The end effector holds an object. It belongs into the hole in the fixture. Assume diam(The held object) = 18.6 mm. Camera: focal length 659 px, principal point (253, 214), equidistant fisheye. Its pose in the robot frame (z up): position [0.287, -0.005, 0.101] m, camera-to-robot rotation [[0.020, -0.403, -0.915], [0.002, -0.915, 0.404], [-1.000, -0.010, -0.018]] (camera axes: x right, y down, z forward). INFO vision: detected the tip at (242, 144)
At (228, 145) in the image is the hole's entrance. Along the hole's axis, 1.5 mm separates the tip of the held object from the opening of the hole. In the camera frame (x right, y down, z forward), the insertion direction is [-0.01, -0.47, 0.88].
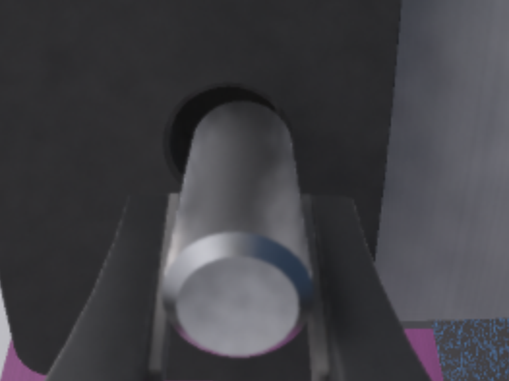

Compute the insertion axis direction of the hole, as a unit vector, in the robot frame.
[-0.62, 0.78, 0.00]

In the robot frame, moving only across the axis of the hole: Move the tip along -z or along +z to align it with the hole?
+z

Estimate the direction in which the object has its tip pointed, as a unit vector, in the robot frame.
[-0.62, 0.78, -0.01]

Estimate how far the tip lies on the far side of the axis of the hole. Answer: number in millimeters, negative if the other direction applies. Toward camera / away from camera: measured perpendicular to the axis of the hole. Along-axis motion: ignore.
-1

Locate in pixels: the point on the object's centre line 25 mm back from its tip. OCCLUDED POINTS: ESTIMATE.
(240, 204)

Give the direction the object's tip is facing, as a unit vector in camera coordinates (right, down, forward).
[0.00, -0.47, 0.88]

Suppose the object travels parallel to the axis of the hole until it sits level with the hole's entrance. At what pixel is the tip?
(242, 141)

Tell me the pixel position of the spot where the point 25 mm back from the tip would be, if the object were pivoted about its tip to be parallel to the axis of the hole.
(241, 204)

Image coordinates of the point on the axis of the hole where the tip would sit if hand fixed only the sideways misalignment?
(228, 148)
